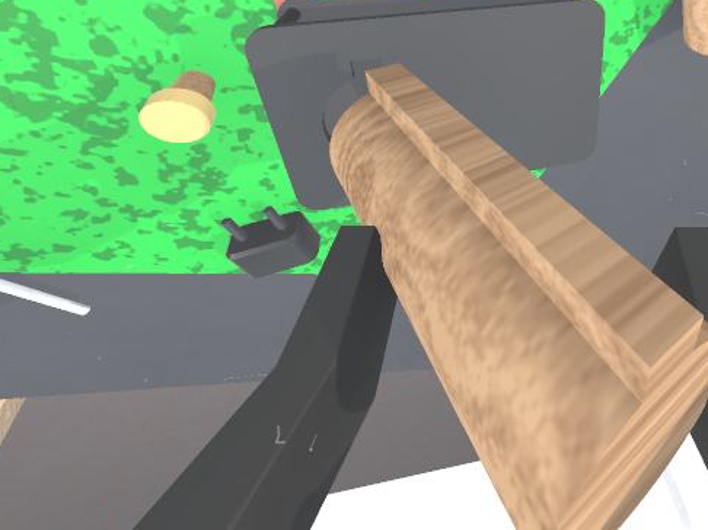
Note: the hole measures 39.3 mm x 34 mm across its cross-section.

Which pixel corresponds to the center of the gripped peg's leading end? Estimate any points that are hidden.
(395, 140)
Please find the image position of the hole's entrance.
(378, 122)
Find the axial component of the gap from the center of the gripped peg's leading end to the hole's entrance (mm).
24.2 mm
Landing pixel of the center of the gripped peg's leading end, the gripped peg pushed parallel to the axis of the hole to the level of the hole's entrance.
(395, 101)
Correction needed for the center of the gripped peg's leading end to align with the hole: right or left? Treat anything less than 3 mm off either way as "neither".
Left
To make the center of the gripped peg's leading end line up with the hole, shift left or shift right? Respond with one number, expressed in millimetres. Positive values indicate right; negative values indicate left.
-4.9
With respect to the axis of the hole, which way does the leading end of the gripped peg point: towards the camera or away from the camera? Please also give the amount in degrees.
Away, 4.5°
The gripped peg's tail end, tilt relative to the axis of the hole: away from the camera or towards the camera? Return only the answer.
Towards
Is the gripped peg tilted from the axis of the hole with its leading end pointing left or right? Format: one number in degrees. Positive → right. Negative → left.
-20.2
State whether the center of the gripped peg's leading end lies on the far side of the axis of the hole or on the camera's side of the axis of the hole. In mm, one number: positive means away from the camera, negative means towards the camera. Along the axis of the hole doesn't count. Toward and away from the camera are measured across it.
-8.1
